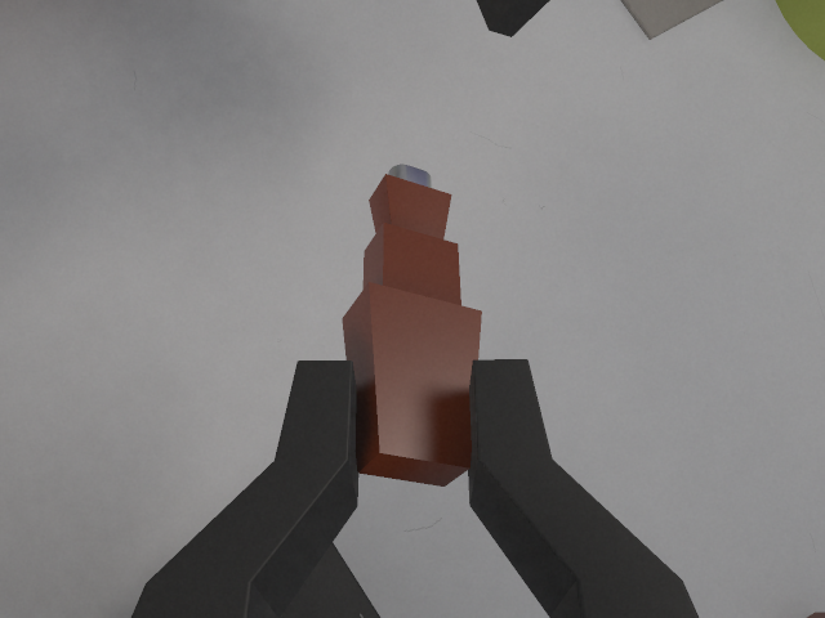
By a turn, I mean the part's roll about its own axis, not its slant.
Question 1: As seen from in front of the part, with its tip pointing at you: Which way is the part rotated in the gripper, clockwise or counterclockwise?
Counterclockwise
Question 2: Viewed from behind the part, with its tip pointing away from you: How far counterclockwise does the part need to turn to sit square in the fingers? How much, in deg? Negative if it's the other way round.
25
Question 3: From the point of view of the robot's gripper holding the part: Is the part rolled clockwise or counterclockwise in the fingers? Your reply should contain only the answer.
Clockwise
